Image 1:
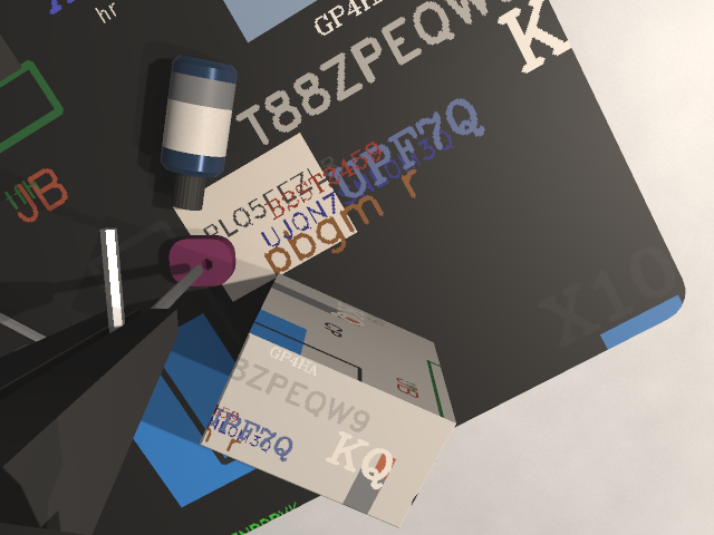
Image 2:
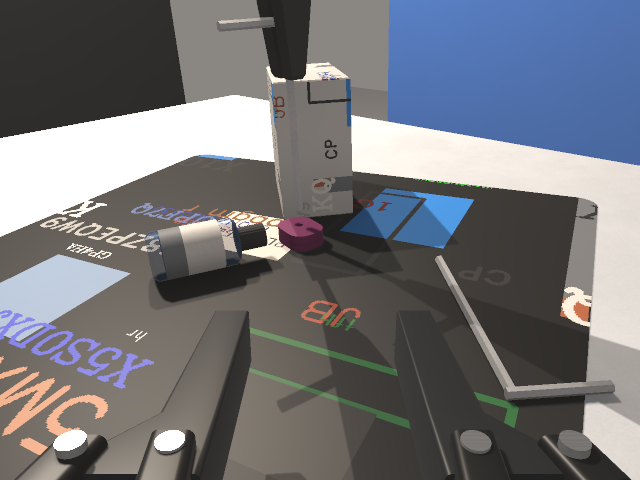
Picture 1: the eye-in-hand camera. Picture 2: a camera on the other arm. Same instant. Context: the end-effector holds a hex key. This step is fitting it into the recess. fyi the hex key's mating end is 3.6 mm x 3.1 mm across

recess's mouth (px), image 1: [206, 264]
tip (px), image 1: [198, 269]
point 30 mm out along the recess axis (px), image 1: [185, 286]
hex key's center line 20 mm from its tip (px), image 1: [183, 284]
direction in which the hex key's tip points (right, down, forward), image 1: [0.02, -0.23, 0.97]
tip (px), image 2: [299, 210]
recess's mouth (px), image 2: [299, 224]
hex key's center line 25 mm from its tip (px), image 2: [295, 157]
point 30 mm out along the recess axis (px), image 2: [294, 162]
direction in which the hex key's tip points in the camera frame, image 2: [0.05, 0.90, 0.44]
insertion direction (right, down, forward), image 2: [0.04, 0.90, 0.43]
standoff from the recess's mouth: 8 mm
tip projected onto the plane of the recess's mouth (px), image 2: [300, 225]
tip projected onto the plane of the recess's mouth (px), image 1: [203, 264]
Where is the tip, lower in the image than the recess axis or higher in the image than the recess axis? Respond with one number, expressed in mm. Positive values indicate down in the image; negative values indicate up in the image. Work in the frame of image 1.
0
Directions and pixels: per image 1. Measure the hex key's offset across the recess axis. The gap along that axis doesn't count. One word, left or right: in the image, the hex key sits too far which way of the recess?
left
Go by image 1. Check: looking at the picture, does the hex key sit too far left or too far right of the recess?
Too far left
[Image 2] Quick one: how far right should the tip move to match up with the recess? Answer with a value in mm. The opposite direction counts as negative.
-1
